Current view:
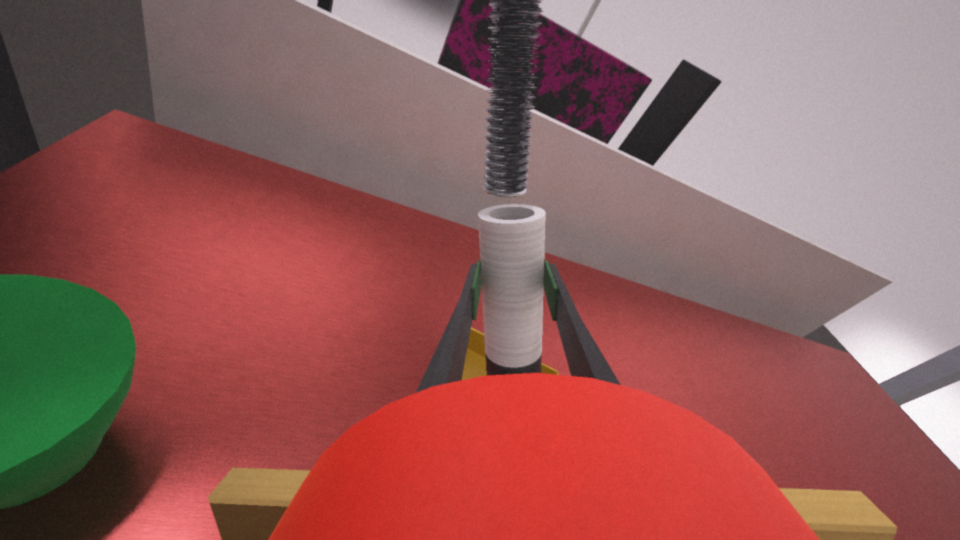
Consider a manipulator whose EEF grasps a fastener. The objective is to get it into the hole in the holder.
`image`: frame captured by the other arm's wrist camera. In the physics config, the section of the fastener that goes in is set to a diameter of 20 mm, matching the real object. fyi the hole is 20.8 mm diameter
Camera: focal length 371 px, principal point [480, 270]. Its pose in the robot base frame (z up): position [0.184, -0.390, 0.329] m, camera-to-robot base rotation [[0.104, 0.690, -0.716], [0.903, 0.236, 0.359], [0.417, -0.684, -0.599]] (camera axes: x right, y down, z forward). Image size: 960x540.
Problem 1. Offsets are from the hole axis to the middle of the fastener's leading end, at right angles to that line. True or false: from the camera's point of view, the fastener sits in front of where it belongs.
False
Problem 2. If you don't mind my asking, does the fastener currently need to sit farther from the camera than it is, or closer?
closer
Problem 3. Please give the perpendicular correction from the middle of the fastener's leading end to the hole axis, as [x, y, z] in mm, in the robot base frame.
[3.9, 1.3, 2.2]
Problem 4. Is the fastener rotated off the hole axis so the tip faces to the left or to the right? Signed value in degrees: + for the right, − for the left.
-5
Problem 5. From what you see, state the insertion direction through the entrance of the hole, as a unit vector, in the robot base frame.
[0.33, 0.41, -0.85]
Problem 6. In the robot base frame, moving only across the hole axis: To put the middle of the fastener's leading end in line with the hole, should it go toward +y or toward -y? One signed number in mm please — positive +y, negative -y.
1
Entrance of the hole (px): [511, 213]
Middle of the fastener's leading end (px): [504, 191]
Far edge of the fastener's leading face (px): [505, 185]
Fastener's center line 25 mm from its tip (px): [508, 132]
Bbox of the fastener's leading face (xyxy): [484, 185, 524, 197]
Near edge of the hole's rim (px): [511, 220]
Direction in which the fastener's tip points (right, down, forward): [-0.03, 0.87, 0.48]
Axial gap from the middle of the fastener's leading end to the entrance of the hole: 9 mm
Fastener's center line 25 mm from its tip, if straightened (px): [503, 131]
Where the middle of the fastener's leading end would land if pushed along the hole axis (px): [505, 210]
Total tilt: 6°
